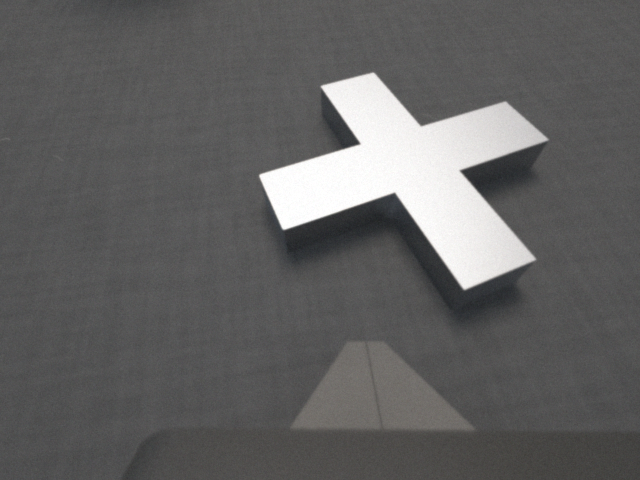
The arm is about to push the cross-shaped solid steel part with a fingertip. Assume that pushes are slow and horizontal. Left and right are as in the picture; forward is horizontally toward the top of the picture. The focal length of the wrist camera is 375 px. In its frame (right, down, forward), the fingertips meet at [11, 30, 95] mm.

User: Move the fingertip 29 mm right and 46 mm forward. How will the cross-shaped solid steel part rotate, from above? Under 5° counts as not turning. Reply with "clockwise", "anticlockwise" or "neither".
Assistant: anticlockwise

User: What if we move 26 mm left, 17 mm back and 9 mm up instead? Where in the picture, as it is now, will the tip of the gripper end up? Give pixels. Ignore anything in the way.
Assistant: [251, 429]
